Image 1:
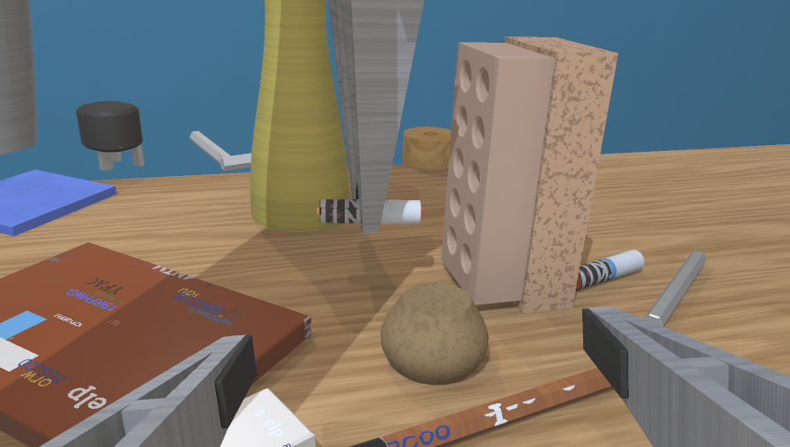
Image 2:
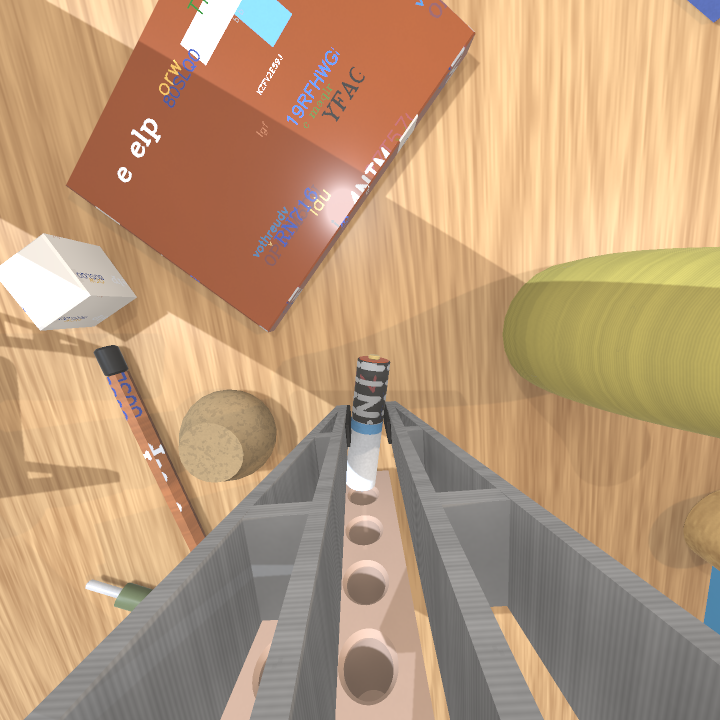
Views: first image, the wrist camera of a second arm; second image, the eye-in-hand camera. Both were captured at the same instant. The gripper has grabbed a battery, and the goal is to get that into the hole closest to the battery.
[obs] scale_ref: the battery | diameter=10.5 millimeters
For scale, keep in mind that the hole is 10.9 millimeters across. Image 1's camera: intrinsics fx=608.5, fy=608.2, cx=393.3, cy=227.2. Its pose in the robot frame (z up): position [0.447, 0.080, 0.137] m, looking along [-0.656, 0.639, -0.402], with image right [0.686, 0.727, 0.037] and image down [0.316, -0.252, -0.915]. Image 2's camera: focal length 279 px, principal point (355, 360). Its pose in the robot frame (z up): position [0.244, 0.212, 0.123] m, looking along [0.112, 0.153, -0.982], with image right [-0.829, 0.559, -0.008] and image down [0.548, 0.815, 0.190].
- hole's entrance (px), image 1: (454, 202)
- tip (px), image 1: (420, 212)
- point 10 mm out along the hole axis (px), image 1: (433, 204)
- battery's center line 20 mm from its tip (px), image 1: (374, 211)
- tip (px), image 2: (360, 482)
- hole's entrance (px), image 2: (364, 529)
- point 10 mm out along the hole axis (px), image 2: (362, 503)
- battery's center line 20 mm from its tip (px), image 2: (366, 429)
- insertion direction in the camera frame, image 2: [0.08, 0.98, 0.19]
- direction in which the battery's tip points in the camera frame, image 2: [-0.10, 0.98, 0.19]
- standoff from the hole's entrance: 16.0 mm
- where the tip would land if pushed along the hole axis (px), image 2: (363, 522)
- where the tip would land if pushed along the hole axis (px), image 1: (454, 209)
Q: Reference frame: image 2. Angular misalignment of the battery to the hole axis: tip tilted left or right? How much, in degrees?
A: 10.5° left
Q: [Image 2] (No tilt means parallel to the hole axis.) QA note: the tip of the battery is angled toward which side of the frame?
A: Left
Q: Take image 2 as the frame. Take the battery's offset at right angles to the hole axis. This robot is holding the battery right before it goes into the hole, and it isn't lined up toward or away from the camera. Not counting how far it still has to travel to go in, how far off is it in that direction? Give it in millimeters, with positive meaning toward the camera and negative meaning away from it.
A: -3.3 mm
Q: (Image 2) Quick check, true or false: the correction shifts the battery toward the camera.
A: True
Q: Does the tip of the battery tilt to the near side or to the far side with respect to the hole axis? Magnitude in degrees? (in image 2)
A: 0.6° to the far side
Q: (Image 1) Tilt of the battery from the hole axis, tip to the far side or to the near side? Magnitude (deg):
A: 9.7° to the near side
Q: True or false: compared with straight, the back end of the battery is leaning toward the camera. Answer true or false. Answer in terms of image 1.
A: false
